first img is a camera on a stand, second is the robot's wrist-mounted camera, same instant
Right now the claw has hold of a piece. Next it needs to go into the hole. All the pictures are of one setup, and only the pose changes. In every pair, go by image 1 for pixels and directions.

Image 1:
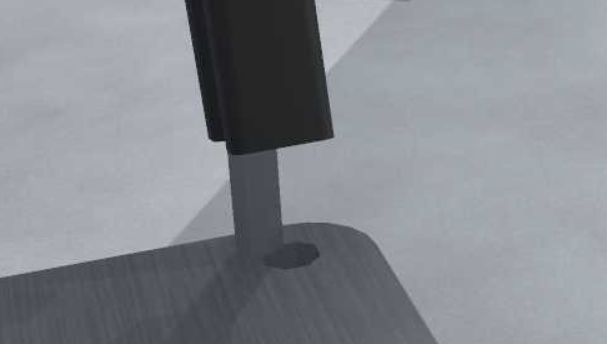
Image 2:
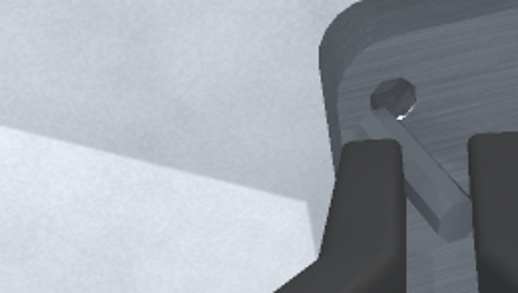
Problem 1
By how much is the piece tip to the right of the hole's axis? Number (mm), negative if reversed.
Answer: -4.3
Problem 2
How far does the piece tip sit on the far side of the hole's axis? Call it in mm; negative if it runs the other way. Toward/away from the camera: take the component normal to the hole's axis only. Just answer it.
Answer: 3.1
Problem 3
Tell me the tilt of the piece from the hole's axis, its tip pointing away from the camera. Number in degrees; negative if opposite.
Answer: 10

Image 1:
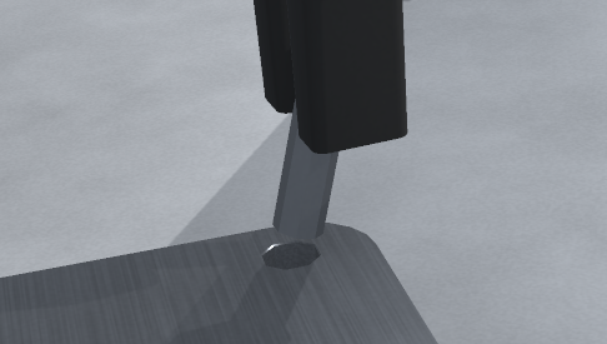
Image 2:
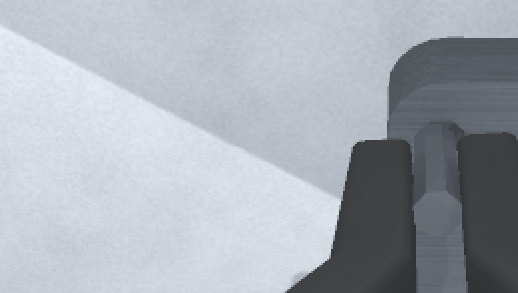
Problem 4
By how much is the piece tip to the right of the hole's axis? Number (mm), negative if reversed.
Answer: 1.4
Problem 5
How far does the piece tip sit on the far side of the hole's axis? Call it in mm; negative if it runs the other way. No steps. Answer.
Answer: 1.7
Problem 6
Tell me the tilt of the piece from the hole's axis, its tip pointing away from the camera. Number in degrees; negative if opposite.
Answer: -4

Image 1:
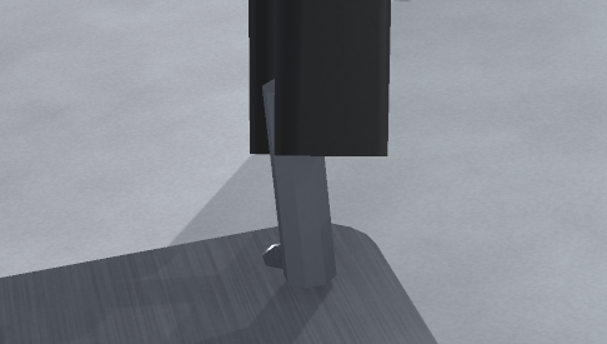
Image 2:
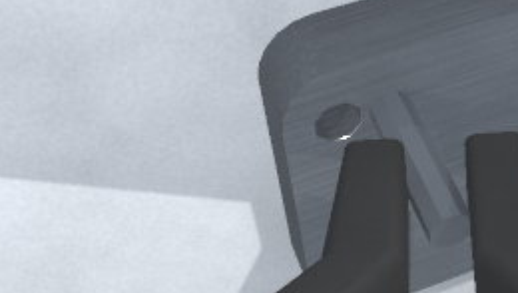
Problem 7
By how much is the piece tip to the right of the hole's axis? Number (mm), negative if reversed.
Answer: 2.5
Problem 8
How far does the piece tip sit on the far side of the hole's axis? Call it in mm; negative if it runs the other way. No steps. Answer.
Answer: -8.6
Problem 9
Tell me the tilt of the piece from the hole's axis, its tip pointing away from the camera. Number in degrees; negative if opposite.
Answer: -3

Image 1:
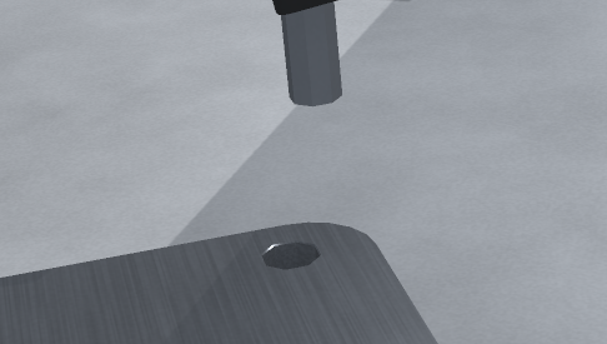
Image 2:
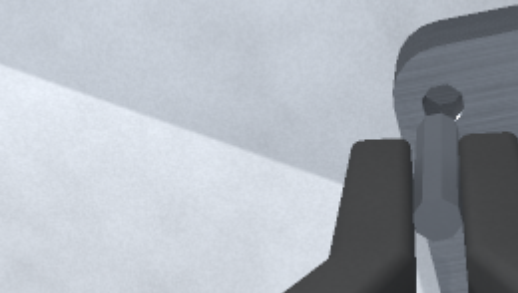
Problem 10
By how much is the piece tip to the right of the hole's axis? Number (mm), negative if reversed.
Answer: 5.9
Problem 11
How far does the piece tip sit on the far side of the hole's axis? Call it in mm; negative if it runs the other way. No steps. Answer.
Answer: 0.8
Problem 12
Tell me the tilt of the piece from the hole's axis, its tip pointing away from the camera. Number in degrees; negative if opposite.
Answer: 0

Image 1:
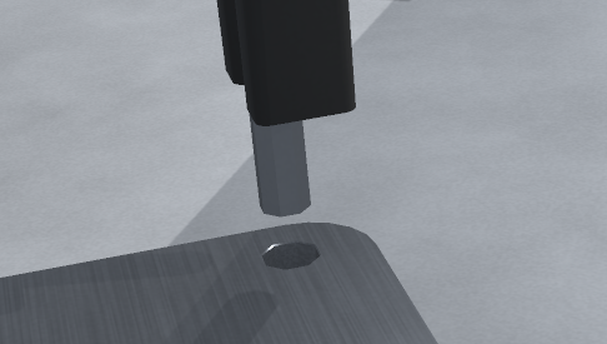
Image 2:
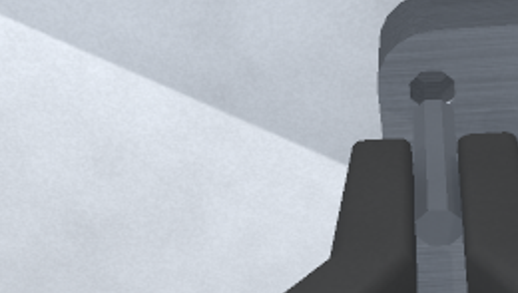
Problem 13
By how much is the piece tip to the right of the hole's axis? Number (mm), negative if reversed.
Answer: 0.0
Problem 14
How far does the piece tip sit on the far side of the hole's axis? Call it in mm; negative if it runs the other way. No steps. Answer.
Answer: 0.0
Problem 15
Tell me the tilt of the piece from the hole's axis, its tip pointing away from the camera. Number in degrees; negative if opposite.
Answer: 0

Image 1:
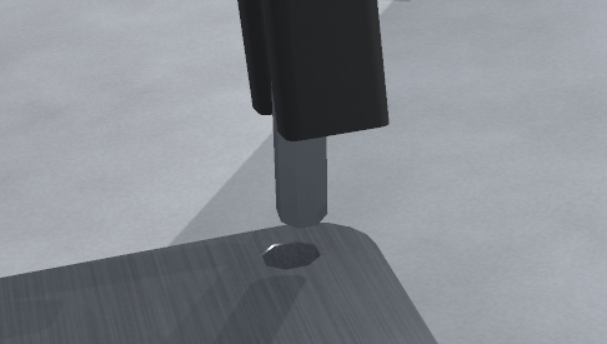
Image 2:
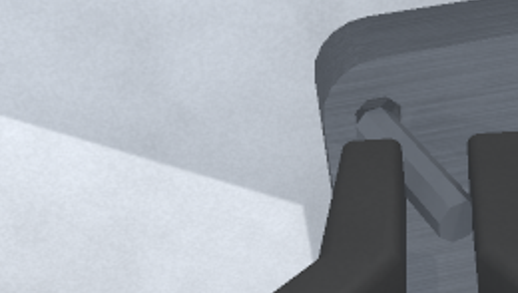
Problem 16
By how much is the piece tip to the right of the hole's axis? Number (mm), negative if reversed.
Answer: 2.3
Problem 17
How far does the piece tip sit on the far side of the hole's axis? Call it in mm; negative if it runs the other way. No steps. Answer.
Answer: 1.9
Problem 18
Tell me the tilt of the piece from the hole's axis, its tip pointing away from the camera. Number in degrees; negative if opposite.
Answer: 17
